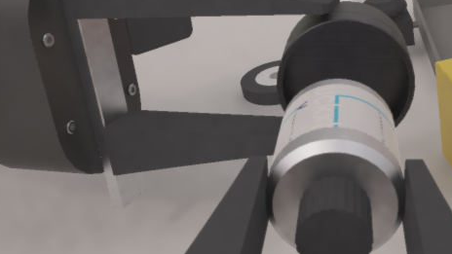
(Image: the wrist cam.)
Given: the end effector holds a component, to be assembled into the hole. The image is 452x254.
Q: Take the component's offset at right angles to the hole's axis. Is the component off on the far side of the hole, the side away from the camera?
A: Yes
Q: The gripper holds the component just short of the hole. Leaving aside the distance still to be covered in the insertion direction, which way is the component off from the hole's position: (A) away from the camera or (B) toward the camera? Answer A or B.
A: A
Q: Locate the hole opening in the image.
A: [345, 86]
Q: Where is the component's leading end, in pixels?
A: [338, 128]
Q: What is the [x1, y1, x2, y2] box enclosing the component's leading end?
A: [289, 83, 386, 170]
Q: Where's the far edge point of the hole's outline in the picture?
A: [344, 142]
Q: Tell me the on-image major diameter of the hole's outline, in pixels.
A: 127 px
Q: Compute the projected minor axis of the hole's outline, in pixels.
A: 116 px
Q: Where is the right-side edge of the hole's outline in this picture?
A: [409, 87]
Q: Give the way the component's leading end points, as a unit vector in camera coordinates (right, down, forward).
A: [0.02, -0.36, 0.93]
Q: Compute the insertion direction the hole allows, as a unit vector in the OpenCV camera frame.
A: [0.02, -0.36, 0.93]
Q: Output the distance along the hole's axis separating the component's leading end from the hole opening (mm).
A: 23 mm
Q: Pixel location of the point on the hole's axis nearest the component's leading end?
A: [345, 117]
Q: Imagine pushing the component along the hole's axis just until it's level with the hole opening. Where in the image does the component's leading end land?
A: [339, 96]
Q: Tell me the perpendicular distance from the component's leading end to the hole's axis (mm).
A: 4 mm
